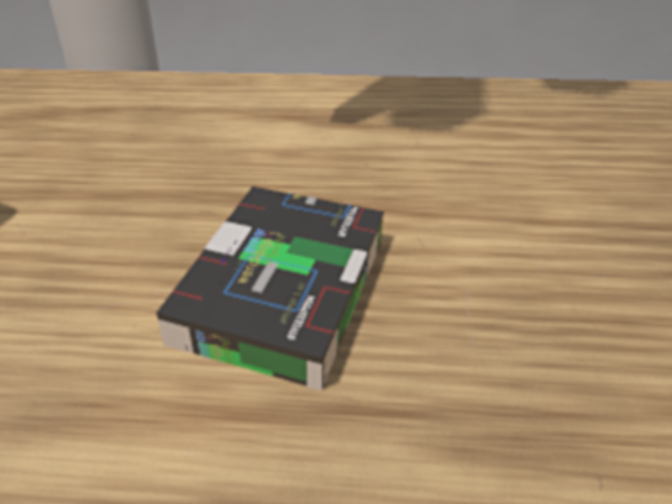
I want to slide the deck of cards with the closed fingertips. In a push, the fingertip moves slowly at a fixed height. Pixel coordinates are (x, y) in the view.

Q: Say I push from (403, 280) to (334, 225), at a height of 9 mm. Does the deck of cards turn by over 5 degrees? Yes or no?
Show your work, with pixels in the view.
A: In the view, it goes mostly left.
The center of mass is at (281, 273).
The push's line passes above the center of mass.
Pushing left, above the center of mass, turns it counterclockwise.
Answer: Yes
